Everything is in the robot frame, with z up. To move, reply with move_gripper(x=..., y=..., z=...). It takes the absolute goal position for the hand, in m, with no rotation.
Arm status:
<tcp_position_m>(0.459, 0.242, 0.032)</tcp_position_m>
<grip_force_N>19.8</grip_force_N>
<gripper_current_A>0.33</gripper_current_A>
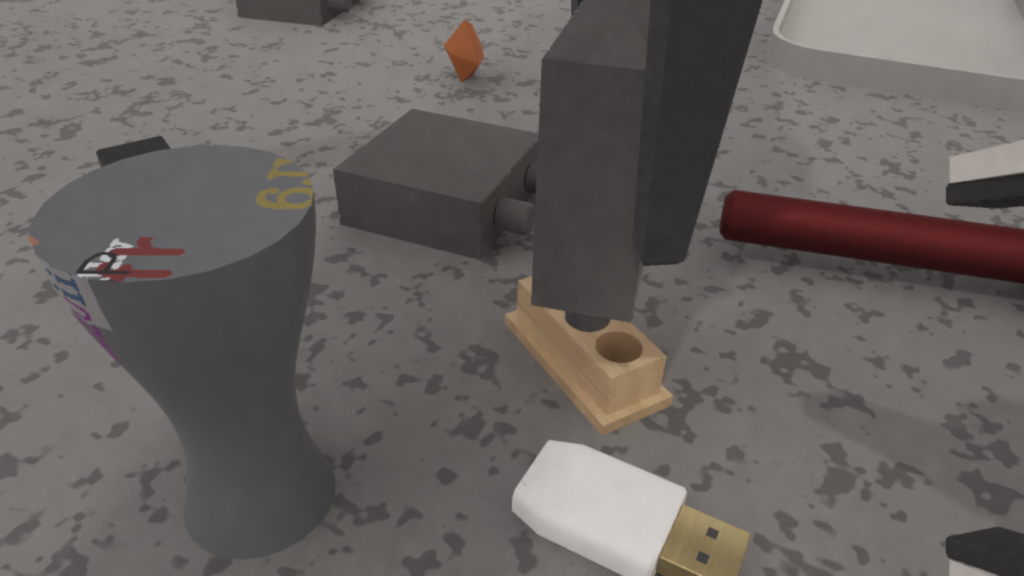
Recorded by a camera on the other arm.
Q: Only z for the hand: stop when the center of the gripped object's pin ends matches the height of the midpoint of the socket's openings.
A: move_gripper(x=0.459, y=0.242, z=0.023)

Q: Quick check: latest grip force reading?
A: 19.8 N

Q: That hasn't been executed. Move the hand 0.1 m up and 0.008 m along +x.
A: move_gripper(x=0.467, y=0.242, z=0.132)
